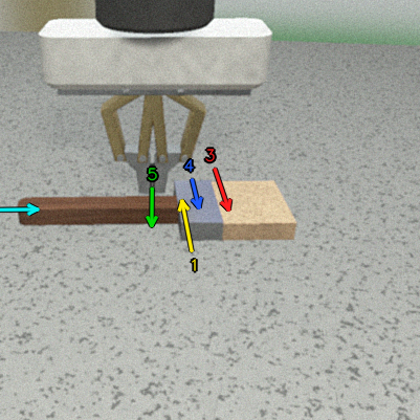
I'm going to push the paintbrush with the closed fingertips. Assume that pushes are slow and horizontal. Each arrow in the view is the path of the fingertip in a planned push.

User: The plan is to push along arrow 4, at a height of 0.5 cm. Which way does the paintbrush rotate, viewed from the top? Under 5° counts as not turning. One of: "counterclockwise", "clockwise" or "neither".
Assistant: clockwise
